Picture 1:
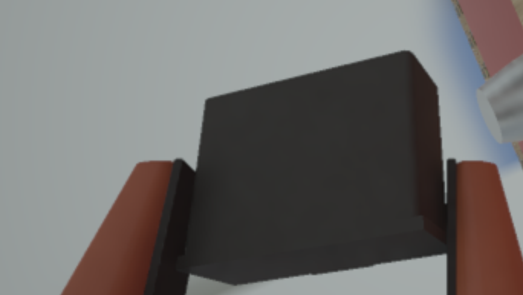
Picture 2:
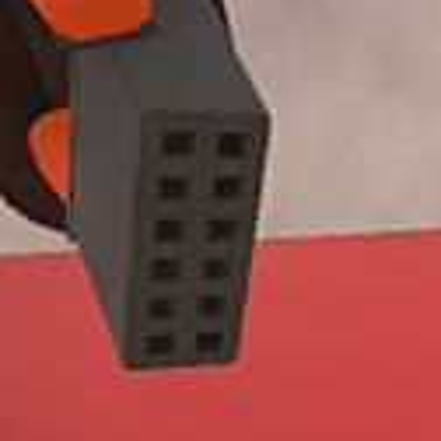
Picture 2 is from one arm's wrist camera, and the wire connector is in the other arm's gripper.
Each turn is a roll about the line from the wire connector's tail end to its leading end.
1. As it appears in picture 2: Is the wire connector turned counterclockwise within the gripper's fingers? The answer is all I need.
no

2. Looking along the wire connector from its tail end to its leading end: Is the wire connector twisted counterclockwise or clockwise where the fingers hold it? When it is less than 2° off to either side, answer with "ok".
counterclockwise

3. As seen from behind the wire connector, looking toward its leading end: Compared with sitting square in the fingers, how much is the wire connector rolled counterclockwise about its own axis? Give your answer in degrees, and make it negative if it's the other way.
18
